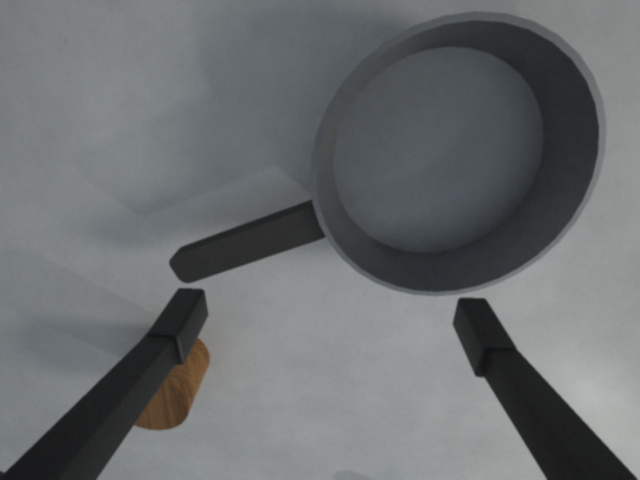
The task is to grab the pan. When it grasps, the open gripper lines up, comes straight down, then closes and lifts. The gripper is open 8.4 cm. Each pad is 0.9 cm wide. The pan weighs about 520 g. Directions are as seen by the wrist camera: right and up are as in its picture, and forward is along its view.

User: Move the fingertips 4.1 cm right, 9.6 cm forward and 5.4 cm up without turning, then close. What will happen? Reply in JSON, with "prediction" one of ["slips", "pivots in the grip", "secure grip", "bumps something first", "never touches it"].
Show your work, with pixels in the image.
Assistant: Open fingertips: (323, 187) and (462, 191)
Their height above the table: 2.5 cm
Way in: a finger hits the pan at (321, 204).
Answer: {"prediction": "bumps something first"}
